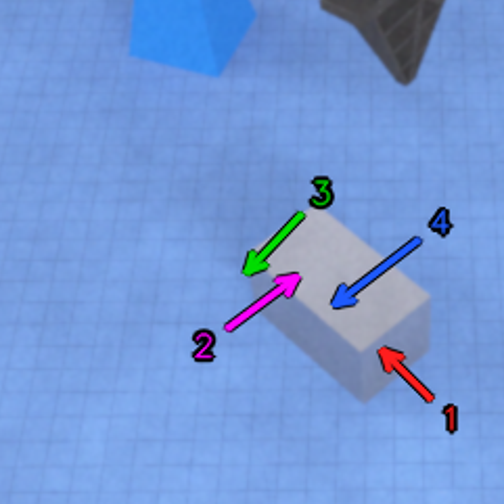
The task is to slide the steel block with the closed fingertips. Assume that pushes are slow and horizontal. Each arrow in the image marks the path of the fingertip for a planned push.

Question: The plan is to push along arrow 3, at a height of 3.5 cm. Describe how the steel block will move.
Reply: It slides, and turns counterclockwise by about 5° (seen from above).
